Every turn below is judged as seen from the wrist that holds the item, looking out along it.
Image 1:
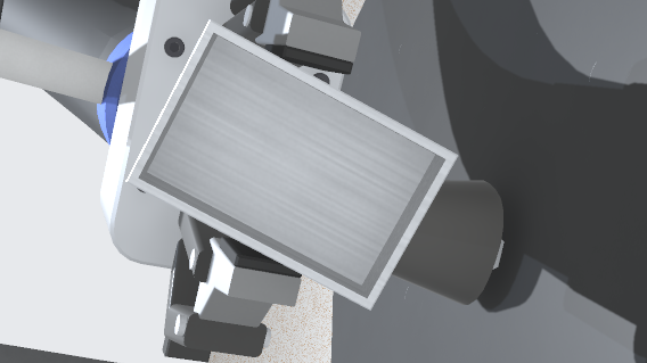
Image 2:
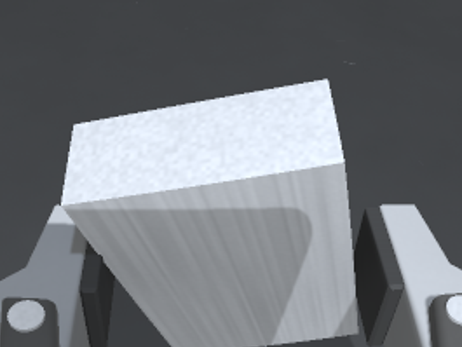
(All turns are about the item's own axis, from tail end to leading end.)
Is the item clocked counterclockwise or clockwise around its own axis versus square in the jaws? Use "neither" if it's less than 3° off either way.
counterclockwise
